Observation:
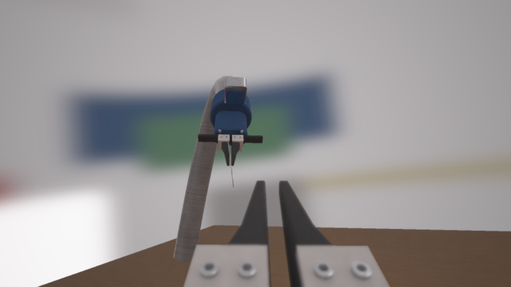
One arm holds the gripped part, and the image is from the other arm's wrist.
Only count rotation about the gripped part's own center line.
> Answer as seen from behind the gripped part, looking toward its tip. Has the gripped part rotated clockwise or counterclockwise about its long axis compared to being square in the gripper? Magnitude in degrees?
8 deg clockwise
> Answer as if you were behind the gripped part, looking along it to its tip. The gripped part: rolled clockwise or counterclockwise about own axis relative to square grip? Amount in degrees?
8 deg clockwise
